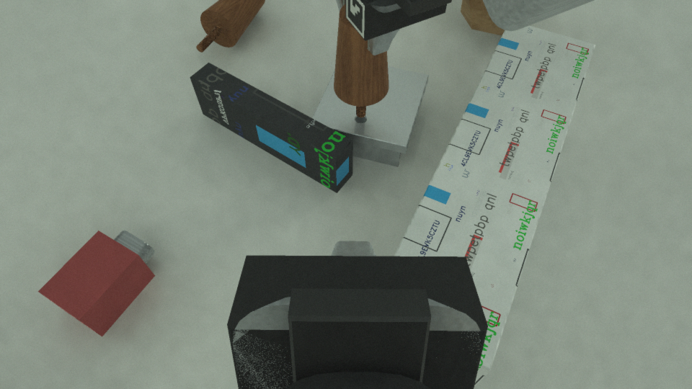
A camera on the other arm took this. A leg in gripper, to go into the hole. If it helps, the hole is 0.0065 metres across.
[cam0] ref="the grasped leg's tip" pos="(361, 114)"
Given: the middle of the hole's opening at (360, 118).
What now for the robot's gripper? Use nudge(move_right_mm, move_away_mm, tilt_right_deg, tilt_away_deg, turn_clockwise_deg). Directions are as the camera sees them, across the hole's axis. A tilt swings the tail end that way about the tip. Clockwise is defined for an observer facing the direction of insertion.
nudge(0.0, 0.0, 1, 2, 0)
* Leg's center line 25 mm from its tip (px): (361, 84)
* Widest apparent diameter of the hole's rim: 11 px
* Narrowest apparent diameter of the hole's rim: 8 px
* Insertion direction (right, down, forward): [0.00, 0.55, 0.83]
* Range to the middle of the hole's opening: 29.8 cm
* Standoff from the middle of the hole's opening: 4.2 mm
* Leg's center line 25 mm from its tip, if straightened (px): (362, 83)
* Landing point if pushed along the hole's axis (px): (360, 118)
